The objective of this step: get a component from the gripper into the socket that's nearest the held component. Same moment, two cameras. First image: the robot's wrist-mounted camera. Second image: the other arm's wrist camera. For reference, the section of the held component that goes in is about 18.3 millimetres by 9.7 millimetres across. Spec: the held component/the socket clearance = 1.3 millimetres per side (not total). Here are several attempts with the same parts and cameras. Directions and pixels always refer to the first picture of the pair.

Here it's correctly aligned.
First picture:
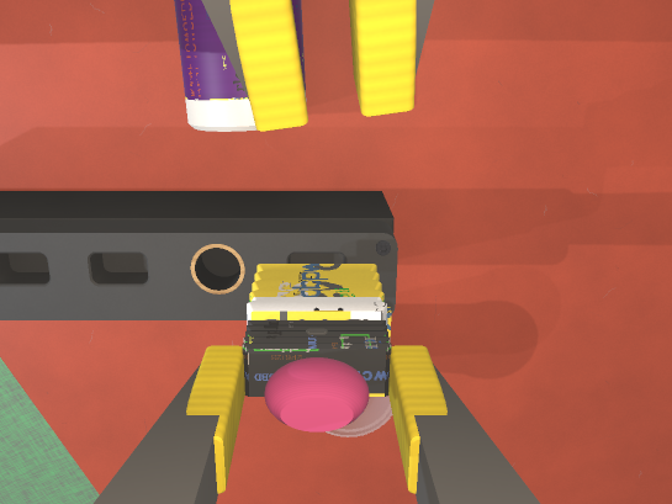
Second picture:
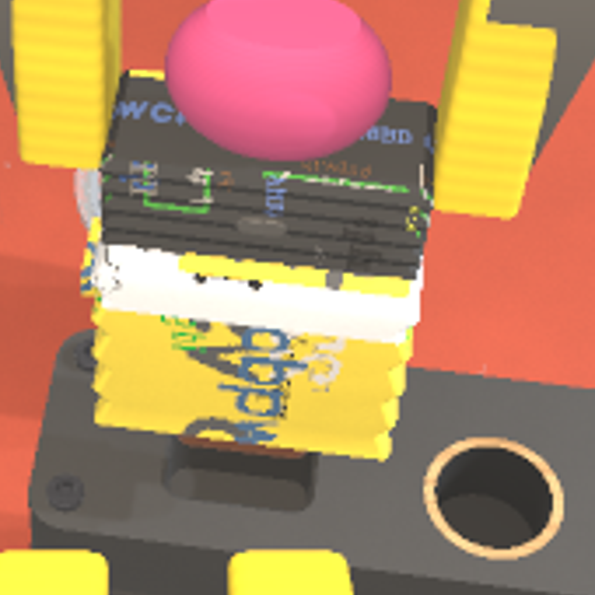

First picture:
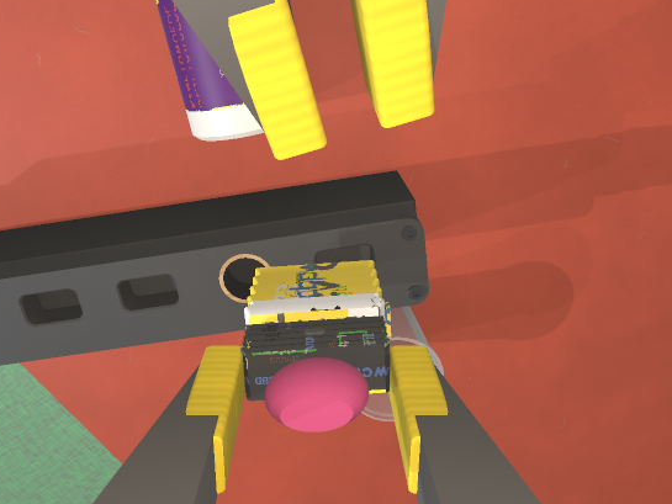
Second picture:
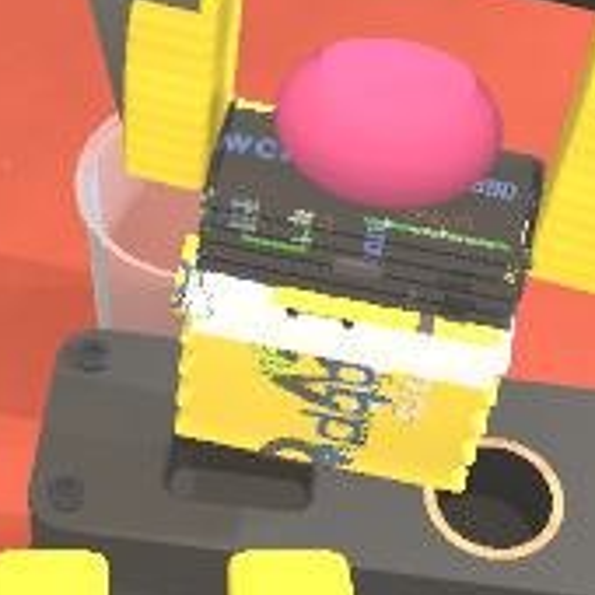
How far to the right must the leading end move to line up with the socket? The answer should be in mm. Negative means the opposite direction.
10.9

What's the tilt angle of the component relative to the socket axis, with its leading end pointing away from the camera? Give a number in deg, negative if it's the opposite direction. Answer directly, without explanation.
3

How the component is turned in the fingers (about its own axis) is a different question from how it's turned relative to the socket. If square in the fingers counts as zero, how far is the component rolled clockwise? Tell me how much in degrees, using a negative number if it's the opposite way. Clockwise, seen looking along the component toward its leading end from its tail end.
-4

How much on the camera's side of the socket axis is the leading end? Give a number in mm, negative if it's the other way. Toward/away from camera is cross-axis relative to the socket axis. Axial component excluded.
-1.0

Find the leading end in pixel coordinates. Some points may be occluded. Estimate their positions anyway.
(316, 280)

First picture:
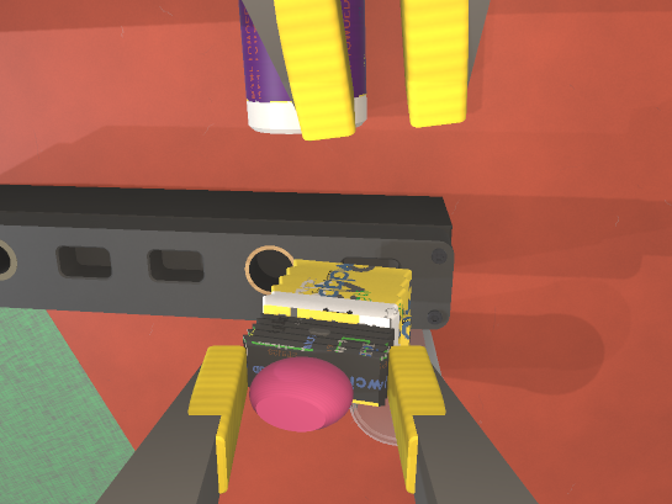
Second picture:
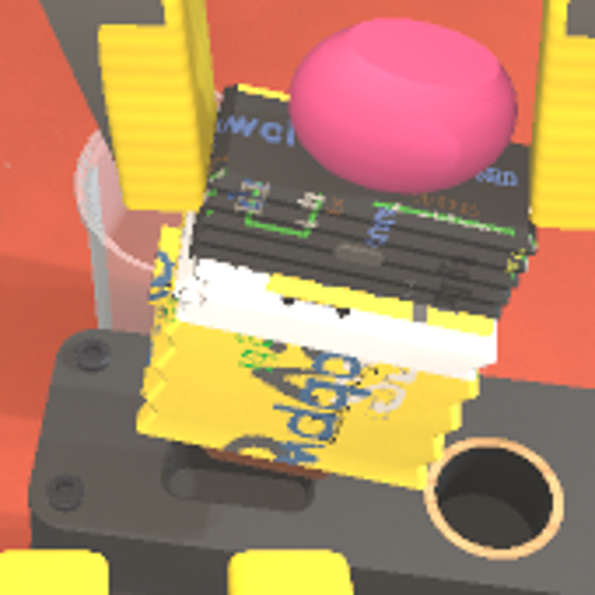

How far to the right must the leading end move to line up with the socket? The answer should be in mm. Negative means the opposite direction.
3.9

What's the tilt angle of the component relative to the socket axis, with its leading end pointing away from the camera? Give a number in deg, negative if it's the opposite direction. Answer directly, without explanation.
-1

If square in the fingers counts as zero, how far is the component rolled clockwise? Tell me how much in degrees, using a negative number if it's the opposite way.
0

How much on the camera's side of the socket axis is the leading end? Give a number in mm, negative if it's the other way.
1.4

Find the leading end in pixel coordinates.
(358, 280)

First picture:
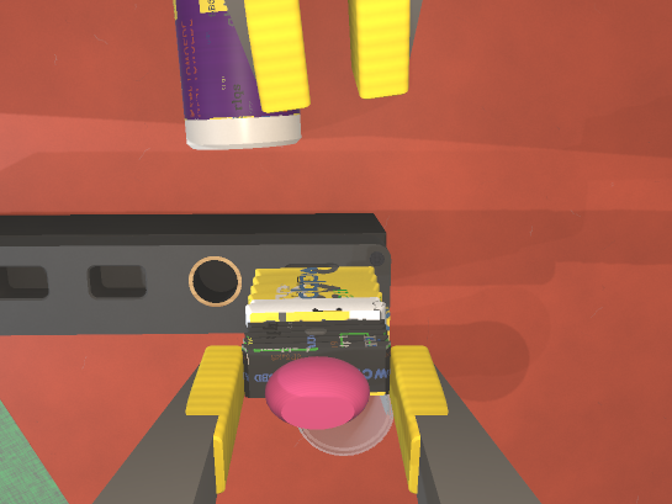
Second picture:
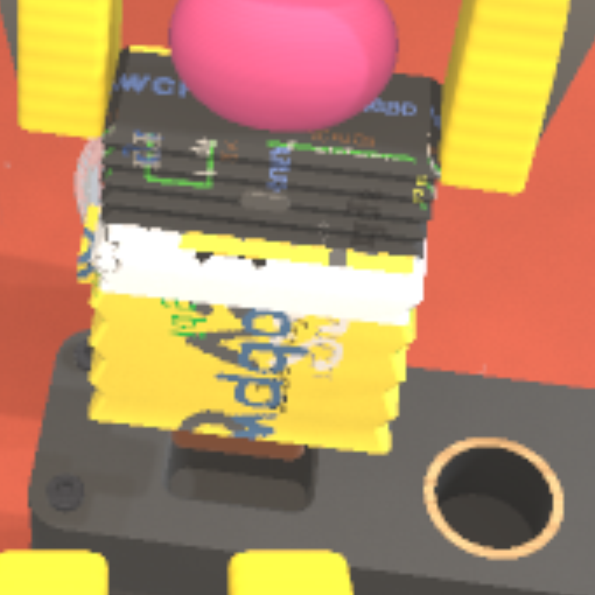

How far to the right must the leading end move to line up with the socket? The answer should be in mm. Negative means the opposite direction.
-0.8

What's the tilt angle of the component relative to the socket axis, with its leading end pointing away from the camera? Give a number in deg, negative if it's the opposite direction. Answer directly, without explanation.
-3

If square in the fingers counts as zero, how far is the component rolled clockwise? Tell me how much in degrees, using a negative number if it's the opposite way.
-1

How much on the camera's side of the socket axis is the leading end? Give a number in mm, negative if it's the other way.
2.7

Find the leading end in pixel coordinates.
(314, 285)
